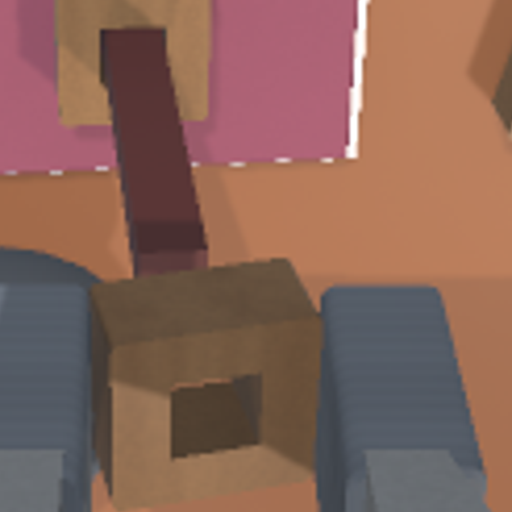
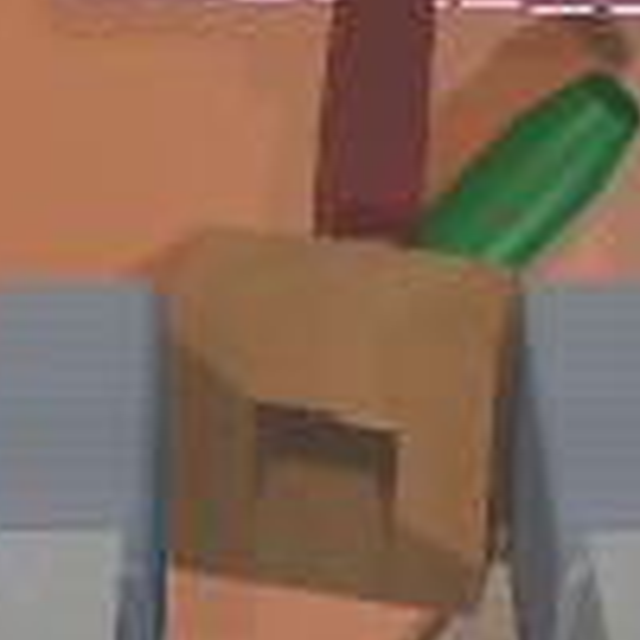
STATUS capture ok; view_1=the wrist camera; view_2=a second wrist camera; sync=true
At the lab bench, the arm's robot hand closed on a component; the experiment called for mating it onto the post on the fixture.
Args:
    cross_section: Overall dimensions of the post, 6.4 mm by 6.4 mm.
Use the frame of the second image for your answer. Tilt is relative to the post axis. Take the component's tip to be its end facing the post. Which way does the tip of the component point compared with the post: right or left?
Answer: Right

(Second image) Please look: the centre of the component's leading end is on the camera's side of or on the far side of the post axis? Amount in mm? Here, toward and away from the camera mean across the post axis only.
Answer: far side, 2.4 mm

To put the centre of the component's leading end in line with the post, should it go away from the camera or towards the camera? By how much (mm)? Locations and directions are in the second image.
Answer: towards, 2.4 mm

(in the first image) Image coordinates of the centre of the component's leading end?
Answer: (188, 351)

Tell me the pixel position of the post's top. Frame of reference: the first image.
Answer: (173, 280)

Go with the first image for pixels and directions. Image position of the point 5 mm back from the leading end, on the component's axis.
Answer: (204, 387)

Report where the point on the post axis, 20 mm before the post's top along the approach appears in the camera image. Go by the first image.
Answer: (198, 421)

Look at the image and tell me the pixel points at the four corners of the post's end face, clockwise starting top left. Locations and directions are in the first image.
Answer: (138, 253), (208, 250), (207, 307), (138, 310)

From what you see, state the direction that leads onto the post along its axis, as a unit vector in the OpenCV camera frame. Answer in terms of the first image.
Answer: [-0.09, -0.54, 0.84]

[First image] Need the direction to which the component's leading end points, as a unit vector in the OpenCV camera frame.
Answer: [-0.23, -0.53, 0.82]

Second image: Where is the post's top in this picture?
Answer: (369, 195)

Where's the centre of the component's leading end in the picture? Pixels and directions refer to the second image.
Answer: (358, 370)

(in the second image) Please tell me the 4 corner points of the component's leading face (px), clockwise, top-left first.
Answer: (204, 219), (522, 261), (505, 515), (207, 469)

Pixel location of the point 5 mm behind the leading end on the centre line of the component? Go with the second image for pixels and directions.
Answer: (339, 425)

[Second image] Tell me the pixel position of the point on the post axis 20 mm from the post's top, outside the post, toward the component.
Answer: (349, 405)

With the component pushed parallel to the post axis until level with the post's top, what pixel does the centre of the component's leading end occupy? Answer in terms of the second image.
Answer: (370, 229)

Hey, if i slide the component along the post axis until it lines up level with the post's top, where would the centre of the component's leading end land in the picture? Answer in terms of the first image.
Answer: (172, 259)
